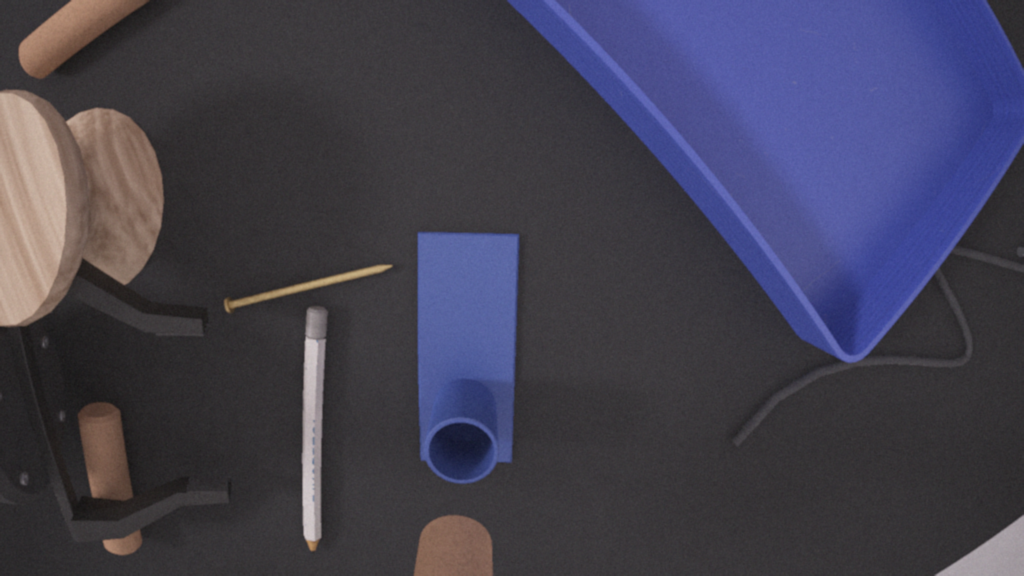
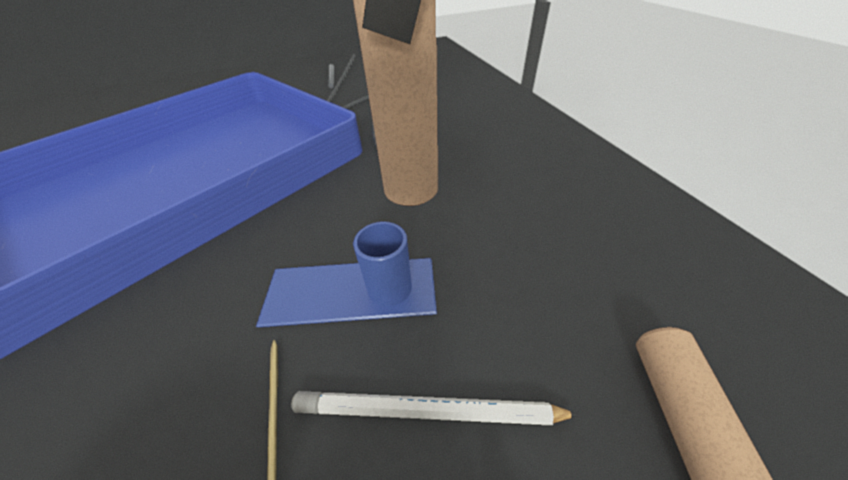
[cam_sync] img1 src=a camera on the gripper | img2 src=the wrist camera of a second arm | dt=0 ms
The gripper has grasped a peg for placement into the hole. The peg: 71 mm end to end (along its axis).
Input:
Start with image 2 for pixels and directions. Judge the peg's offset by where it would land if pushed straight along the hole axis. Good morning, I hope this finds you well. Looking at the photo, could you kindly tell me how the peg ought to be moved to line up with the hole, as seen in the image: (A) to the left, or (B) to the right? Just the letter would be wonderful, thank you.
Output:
A
